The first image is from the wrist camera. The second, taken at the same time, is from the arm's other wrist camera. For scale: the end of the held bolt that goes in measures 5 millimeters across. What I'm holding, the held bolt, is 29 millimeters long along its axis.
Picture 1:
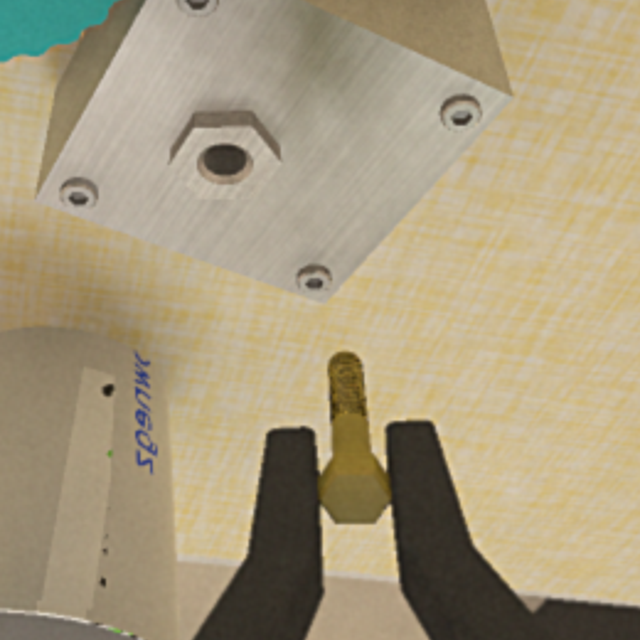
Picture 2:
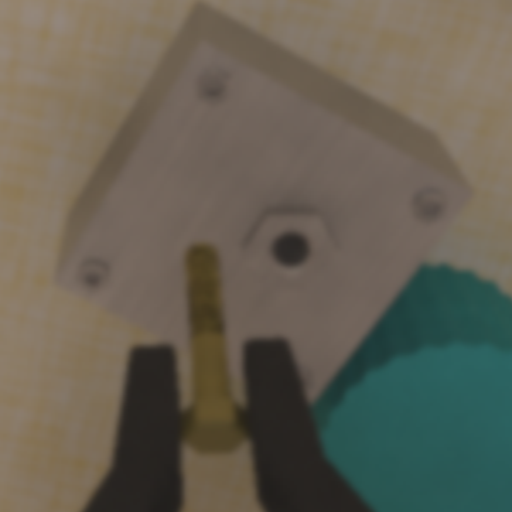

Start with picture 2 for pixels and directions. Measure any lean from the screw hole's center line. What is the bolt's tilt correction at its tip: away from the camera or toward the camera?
The tip needs 23° away from the camera.
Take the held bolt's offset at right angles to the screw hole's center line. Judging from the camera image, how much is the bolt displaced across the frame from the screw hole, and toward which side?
13.8 mm toward the left
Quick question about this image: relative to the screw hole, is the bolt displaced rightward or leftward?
It's displaced leftward.
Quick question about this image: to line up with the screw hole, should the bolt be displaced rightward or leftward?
It should be displaced rightward.
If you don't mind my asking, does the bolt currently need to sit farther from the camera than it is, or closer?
farther
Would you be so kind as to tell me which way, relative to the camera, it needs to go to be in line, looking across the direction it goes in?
Away from the camera
